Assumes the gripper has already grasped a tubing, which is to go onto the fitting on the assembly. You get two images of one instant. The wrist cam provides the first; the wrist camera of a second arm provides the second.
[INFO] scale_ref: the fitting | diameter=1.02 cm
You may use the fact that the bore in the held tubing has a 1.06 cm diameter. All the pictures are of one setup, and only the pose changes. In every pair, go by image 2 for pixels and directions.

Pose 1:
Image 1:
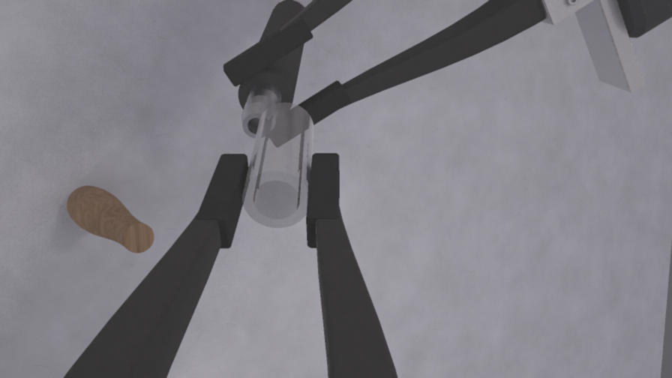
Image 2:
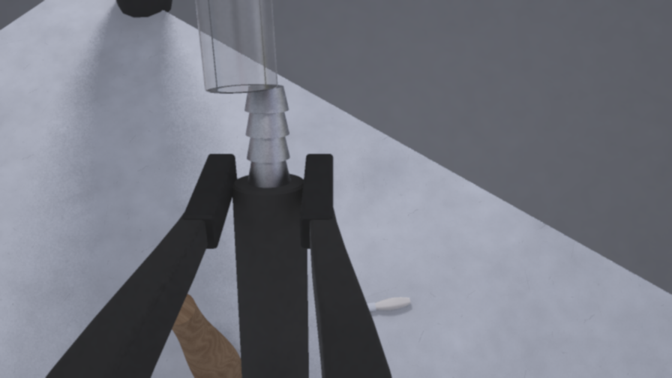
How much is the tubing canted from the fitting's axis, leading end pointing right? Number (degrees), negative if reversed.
2.3
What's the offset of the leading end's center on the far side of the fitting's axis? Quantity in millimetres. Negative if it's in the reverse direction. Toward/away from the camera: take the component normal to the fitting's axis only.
-7
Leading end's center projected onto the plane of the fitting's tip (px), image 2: (241, 90)

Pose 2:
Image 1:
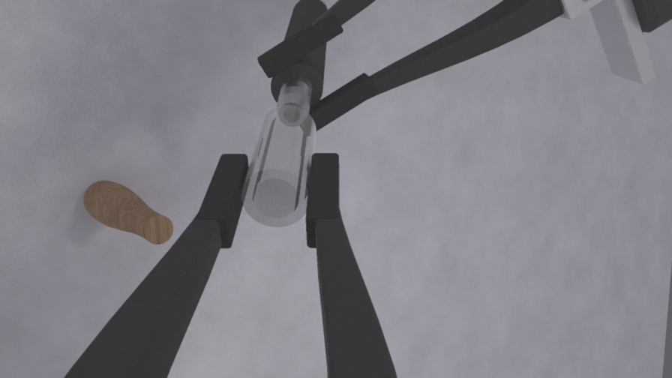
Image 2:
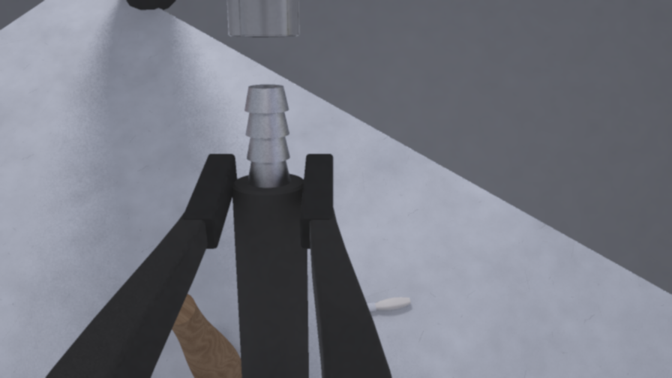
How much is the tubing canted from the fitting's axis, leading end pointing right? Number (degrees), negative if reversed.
0.0
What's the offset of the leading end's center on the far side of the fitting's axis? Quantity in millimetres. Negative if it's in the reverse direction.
0
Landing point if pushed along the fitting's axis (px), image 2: (266, 86)

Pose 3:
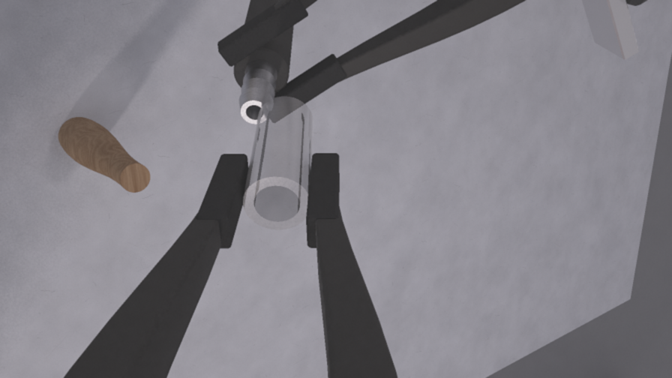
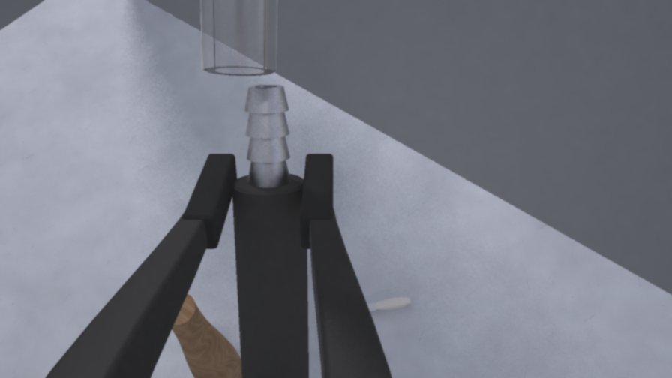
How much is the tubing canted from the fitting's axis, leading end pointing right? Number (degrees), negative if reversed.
-2.4
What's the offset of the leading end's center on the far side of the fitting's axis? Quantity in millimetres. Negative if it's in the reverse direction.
-7
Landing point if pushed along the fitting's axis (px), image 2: (240, 91)

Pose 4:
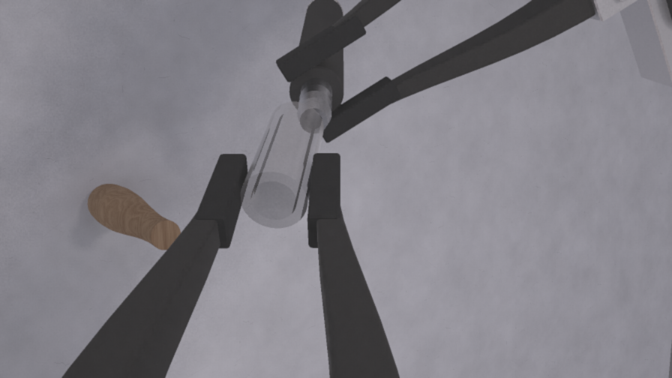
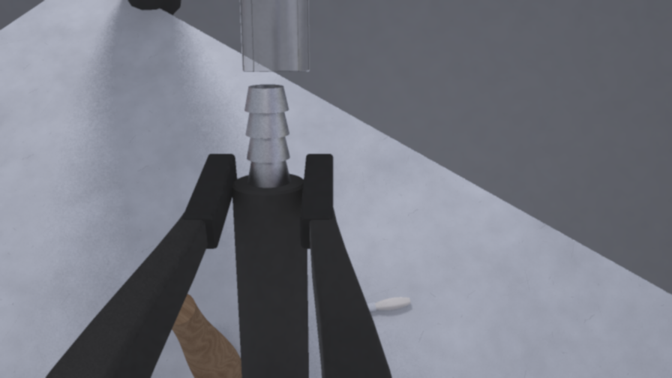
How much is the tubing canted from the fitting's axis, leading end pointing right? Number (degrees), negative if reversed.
-0.2
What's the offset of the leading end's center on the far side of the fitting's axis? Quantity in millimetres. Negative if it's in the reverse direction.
4
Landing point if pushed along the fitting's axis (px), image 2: (276, 84)

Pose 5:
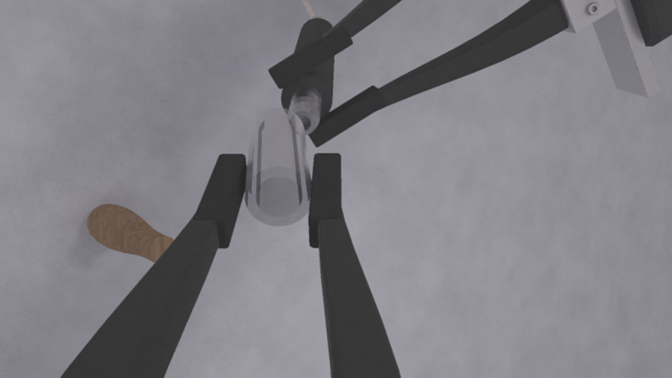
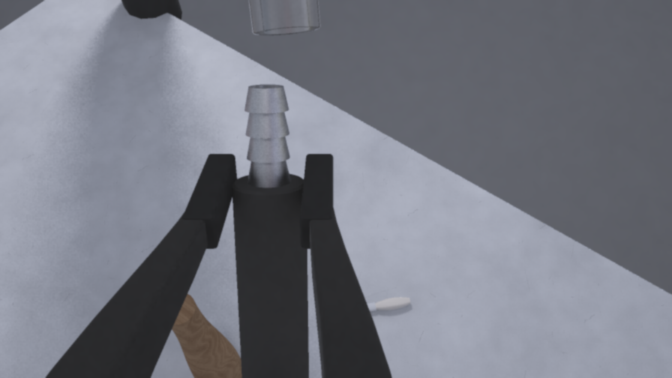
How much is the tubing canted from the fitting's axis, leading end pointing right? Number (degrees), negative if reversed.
4.9
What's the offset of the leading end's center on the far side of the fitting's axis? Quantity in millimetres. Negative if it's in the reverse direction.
4
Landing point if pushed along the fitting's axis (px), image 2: (288, 83)
